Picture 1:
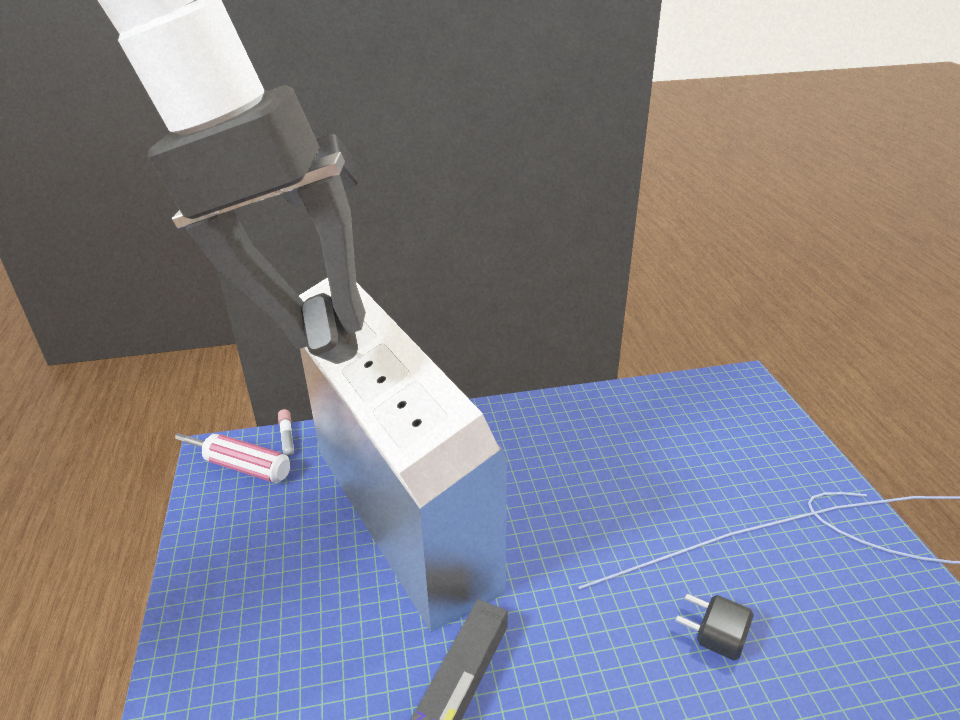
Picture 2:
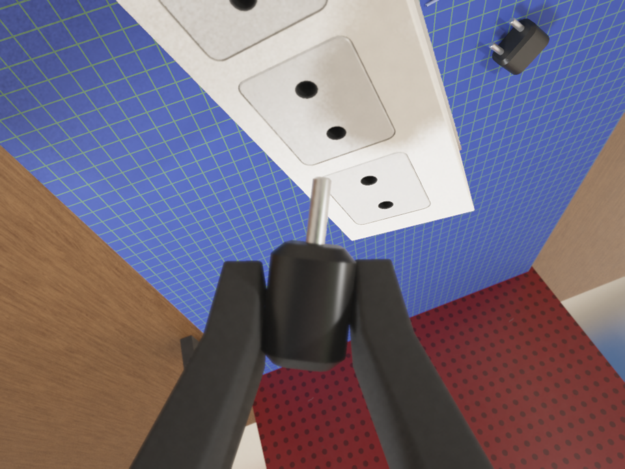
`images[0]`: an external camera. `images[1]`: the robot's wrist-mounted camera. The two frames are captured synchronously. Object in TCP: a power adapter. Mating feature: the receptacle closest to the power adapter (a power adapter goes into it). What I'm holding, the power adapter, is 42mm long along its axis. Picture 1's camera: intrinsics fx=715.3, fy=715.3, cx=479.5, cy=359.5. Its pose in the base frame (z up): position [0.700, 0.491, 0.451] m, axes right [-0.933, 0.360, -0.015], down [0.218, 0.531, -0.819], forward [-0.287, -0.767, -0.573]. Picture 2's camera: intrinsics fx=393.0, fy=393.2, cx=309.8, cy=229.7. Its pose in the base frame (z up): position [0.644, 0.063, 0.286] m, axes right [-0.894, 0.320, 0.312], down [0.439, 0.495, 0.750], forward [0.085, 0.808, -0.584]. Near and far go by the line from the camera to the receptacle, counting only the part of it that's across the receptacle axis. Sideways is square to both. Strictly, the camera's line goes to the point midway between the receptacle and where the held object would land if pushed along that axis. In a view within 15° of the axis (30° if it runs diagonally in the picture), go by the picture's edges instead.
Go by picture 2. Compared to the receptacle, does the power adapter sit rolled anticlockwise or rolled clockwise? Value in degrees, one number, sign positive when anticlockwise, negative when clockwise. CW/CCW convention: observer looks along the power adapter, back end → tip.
-28
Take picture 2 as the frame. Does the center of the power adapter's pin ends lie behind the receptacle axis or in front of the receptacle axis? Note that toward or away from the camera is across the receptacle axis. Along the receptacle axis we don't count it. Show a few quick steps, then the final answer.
Picture 2: tip at [322, 183], receptacle at [322, 113]
Picture 1: tip at [355, 341], receptacle at [374, 371]
Let g be the gap along the axis, d the offset away from picture 2's camera, and s the offset to the right in picture 2
s ≈ -0.9 mm
In picture 2 it looks 16.8 mm out along the axis: 0.71 g + 0.71 d = 16.8
In picture 1 it looks 20.7 mm out along the axis: 0.77 g - 0.6 d - 0.21 s = 20.7
Solving: g = 25.3 mm, d = -1.7 mm
Final answer: in front
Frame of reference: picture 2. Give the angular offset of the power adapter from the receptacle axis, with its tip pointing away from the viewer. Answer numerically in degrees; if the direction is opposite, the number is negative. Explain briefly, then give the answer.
If it were straight, the power adapter would be seen about 55° from end-on
It's seen about 83° from end-on
Its back end leans 83 - 55 = 28° away from the viewer, so its tip points toward the viewer
Final answer: -28
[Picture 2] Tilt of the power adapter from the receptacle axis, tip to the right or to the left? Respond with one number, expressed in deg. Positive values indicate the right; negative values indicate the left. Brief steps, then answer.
Tip at [322, 183]
30 mm back along its center line: [308, 302]
If it were straight, that would be at [326, 298]
The difference has a component of 20.2 px to the left
At about 4.31 px/mm, that's 20.2 / 4.31 = 4.7 mm
Its back end leans asin(4.7 / 30) = 9° that way, so its tip points to the right
Final answer: 9
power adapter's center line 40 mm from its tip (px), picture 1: [318, 323]
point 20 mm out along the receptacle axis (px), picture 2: [325, 169]
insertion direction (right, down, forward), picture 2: [-0.02, -0.88, 0.48]
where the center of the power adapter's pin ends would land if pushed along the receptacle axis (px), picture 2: [318, 109]
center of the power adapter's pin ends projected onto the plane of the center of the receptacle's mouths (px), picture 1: [373, 370]
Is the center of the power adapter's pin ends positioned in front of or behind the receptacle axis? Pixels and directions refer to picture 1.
behind
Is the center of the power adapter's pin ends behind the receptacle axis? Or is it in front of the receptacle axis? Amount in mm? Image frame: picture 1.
behind, 1.8 mm
